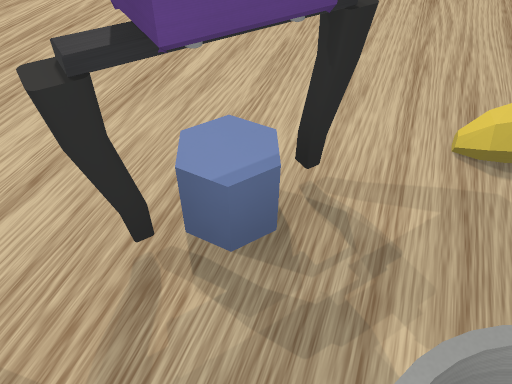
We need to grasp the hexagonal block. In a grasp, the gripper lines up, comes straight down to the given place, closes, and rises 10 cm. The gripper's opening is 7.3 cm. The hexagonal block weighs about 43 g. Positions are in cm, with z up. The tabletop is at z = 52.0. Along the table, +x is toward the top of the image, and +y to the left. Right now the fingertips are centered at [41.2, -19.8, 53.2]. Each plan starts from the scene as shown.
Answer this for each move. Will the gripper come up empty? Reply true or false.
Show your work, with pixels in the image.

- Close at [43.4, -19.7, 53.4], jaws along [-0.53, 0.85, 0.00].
Open fingertips: [157, 184] and [295, 131]
Their height above the table: 1.4 cm
Way in: clear.
The fingers overlap it by 2.2 cm from their tips.
They only catch its edge, so the first finger pushes it aside.
Answer: true

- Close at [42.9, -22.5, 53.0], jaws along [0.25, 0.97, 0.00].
Open fingertips: [217, 157] and [373, 185]
Their height above the table: 1.0 cm
Way in: clear.
The fingers overlap it by 2.6 cm from their tips.
They only catch its edge, so the first finger pushes it aside.
Answer: true

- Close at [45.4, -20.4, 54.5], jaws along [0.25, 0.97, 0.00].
Open fingertips: [174, 100] and [322, 123]
Their height above the table: 2.5 cm
Way in: clear.
Between the pads: nothing. They close 1.6 cm to the side of it.
Answer: true

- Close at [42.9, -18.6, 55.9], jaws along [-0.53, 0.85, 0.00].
Open fingertips: [117, 144] and [277, 92]
Their height above the table: 3.9 cm
Way in: clear.
Between the pads: nothing. They close 0.3 cm short of it.
Answer: true
